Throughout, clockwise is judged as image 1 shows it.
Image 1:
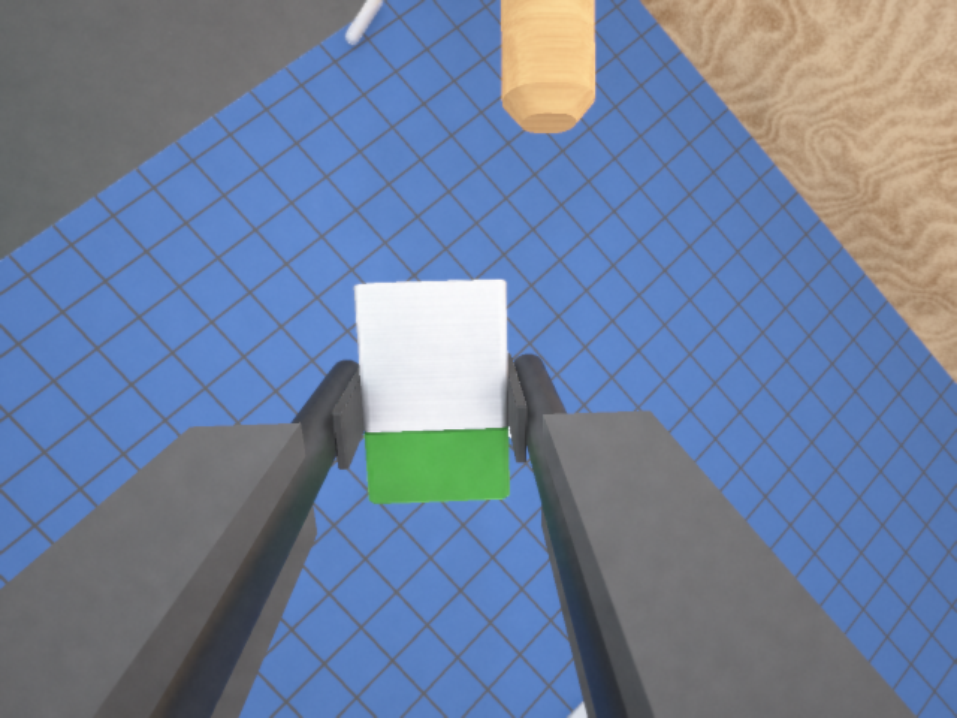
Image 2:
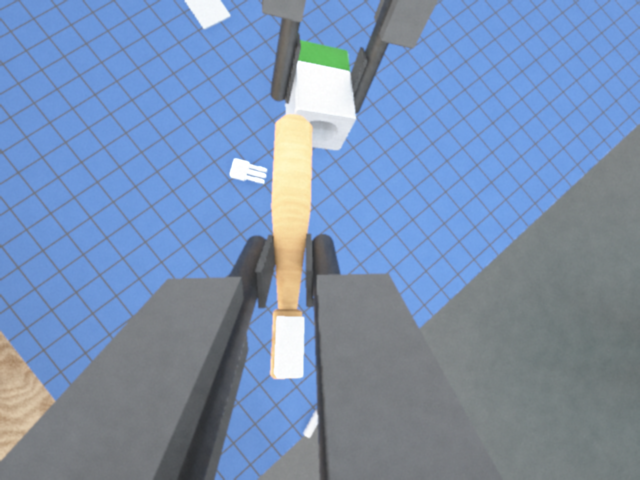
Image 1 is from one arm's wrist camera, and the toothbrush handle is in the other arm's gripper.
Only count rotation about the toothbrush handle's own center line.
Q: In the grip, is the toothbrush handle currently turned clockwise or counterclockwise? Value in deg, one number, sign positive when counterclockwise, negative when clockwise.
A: +13
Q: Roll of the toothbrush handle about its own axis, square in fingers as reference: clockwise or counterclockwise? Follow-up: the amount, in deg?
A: 13 degrees counterclockwise
